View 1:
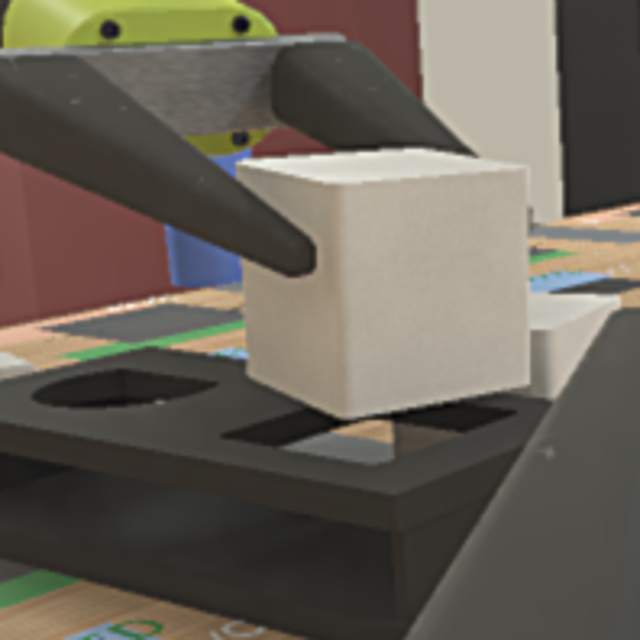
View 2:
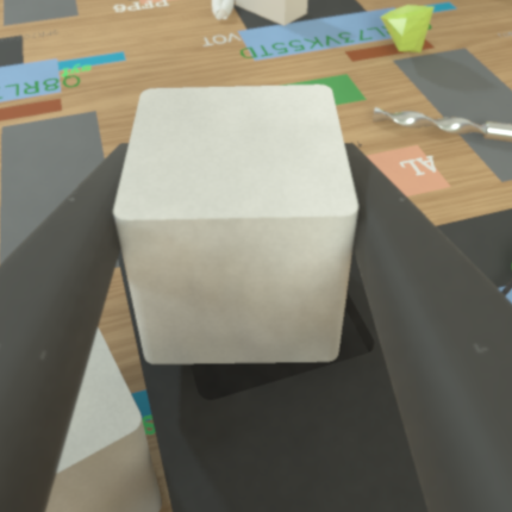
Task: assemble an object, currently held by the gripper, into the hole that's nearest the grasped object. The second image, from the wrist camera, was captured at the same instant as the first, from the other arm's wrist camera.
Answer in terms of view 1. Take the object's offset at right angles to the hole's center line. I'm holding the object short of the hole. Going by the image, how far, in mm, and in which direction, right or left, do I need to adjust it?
4.3 mm, left
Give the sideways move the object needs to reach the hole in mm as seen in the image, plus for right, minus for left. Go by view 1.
-4.3 mm
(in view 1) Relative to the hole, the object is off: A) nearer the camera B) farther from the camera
B
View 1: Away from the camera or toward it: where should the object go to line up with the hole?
Toward it
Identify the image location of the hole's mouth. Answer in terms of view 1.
(371, 423)
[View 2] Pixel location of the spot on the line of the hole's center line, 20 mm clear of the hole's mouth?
(263, 252)
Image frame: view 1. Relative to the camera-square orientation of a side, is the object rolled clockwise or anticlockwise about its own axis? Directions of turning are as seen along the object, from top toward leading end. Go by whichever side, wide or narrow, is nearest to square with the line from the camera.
Anticlockwise
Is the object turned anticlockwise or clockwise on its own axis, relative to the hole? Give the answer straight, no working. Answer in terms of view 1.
Clockwise
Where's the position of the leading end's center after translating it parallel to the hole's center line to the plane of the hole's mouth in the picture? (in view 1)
(391, 417)
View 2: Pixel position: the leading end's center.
(240, 285)
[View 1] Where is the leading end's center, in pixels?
(388, 379)
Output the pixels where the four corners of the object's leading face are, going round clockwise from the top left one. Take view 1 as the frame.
(243, 374), (425, 345), (536, 383), (344, 420)
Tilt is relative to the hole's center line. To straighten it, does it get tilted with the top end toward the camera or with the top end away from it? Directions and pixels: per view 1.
Top away
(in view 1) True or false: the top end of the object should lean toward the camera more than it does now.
False
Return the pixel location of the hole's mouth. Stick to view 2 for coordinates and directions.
(262, 300)
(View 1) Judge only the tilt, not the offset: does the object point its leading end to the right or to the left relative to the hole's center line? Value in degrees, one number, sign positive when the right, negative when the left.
-2
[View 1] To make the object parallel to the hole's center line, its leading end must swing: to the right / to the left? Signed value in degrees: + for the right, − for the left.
+2
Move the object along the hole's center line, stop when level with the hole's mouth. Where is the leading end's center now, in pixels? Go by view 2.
(241, 305)
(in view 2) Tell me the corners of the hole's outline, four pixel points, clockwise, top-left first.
(160, 258), (308, 221), (379, 349), (201, 403)
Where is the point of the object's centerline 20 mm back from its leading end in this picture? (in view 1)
(385, 287)
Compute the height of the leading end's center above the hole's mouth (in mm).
8.6
